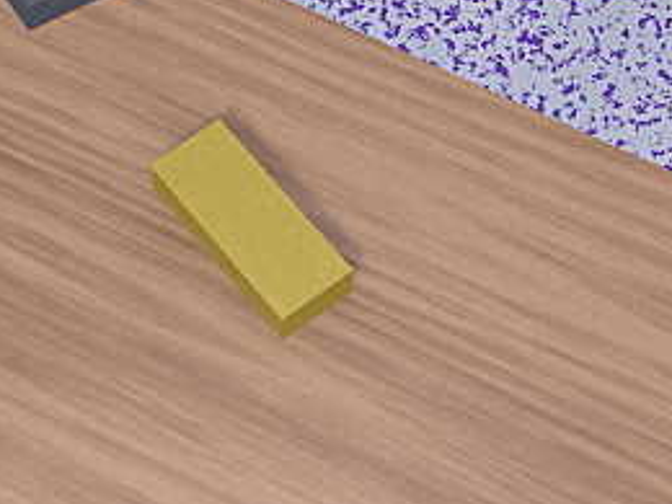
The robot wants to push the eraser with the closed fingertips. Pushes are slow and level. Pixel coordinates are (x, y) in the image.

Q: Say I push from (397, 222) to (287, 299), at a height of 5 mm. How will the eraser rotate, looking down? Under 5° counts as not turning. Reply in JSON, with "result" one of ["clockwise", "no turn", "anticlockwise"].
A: {"result": "clockwise"}
